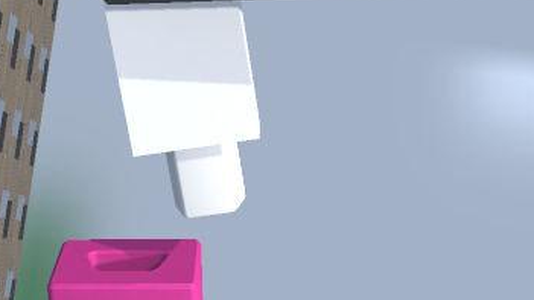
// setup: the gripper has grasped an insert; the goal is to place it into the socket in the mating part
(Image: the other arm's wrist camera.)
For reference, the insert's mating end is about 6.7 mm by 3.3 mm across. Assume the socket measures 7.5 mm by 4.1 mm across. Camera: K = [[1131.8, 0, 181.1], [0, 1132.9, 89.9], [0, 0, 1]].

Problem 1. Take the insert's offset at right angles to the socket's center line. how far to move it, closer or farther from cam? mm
farther, 2 mm
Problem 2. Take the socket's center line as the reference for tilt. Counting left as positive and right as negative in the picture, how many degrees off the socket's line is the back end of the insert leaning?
8°
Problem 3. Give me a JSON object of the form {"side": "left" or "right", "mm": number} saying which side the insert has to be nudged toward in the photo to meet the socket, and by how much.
{"side": "left", "mm": 8}
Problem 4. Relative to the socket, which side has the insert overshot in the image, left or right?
Right
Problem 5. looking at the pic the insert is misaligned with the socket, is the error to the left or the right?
to the right
